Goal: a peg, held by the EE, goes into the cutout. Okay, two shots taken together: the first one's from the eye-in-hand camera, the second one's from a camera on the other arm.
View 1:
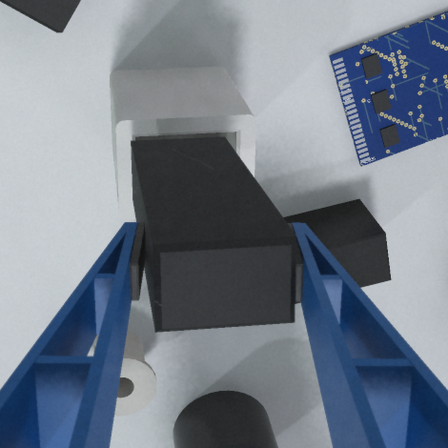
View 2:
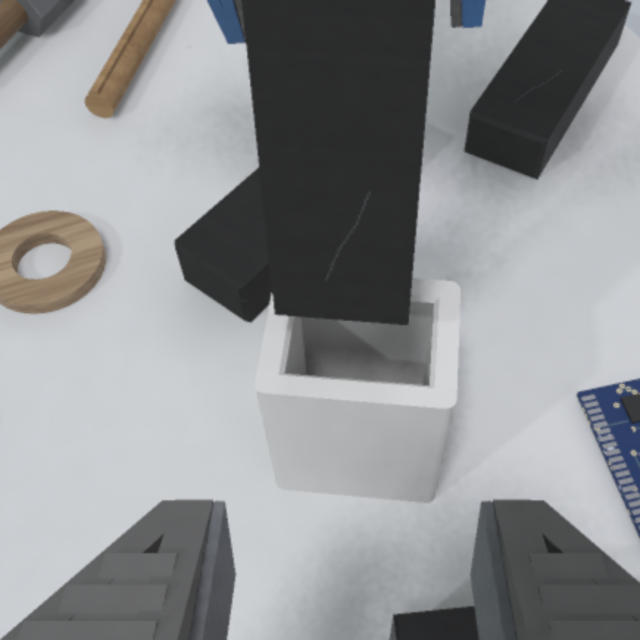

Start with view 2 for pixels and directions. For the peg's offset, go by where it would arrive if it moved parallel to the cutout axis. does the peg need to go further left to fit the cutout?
no

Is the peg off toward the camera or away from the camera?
away from the camera

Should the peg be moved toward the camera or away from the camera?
toward the camera

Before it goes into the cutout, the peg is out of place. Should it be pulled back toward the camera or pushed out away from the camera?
Pulled back

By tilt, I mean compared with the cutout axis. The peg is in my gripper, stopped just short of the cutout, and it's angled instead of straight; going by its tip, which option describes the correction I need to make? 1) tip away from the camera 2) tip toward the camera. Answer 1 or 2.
1

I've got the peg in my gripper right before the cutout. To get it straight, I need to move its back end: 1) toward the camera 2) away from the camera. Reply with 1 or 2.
1
